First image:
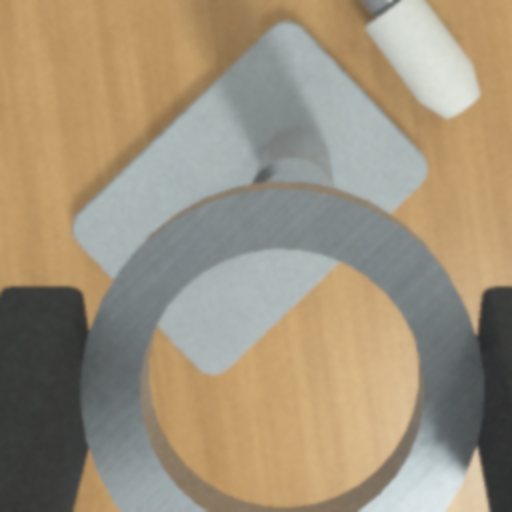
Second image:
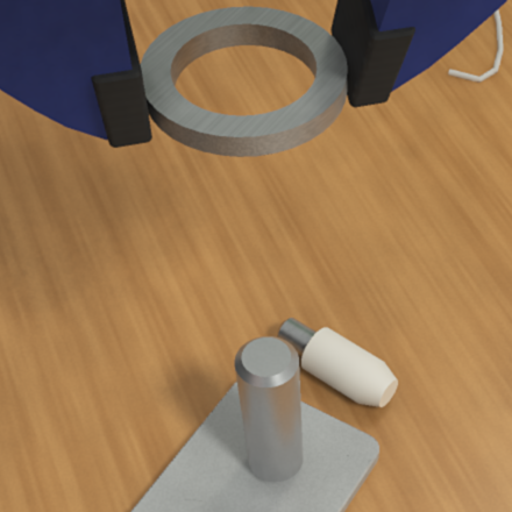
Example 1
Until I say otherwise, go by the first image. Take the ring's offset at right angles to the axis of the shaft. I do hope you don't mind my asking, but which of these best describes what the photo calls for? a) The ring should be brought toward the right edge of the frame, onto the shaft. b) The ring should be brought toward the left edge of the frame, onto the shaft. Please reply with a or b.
b
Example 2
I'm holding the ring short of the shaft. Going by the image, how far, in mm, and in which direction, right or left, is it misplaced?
0.9 mm, right
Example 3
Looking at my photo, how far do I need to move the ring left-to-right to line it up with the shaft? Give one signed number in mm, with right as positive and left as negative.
-0.9 mm
